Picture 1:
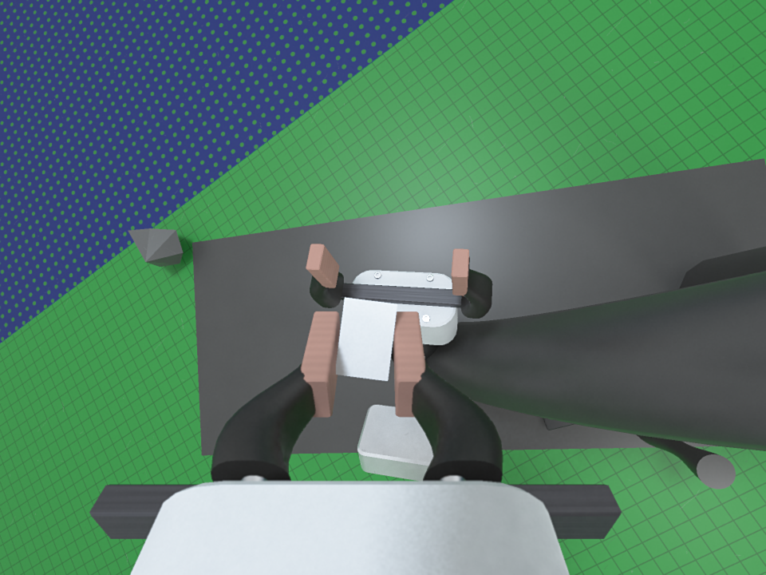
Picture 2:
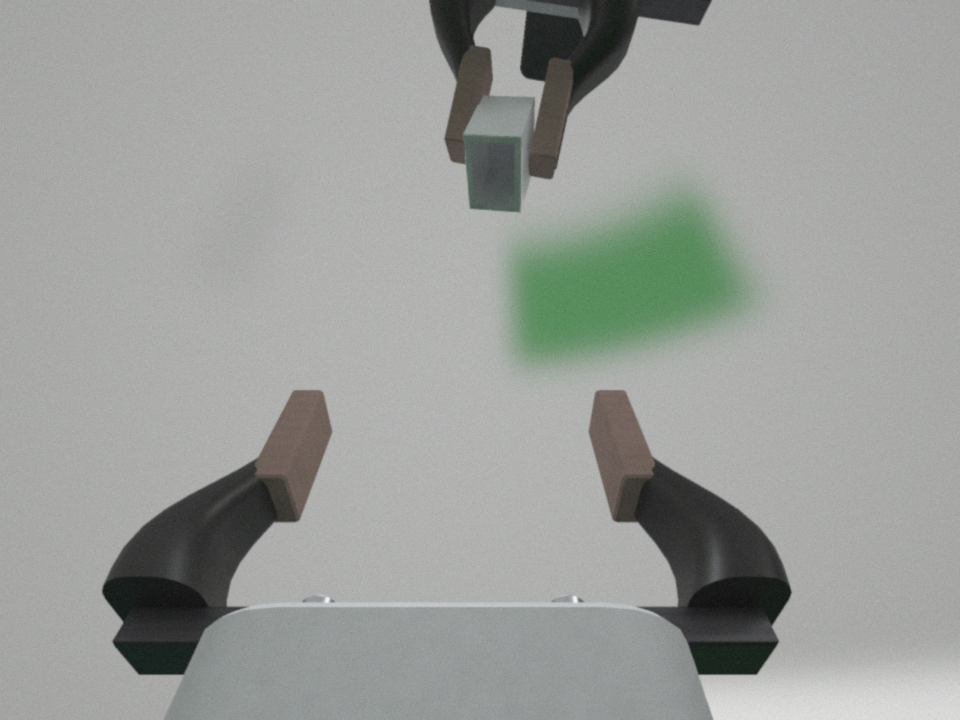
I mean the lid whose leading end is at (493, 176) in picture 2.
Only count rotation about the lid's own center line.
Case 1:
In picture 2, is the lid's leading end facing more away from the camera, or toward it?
toward

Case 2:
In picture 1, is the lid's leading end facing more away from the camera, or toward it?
away

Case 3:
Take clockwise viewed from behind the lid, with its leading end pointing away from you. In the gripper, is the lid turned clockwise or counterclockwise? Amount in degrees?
clockwise, 7°
